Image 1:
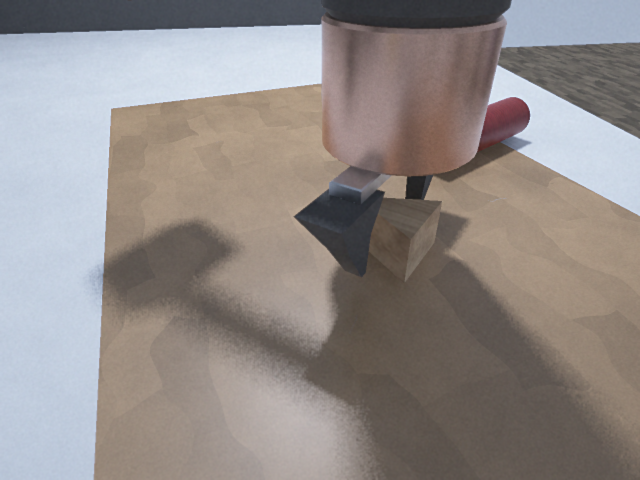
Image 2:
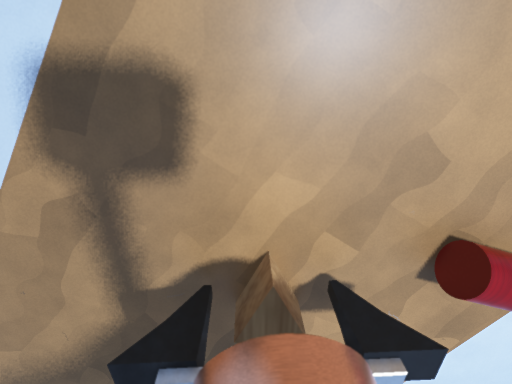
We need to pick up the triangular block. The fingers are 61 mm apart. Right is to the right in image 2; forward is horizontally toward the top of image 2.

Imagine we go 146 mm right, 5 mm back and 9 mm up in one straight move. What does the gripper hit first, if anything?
The triangular block
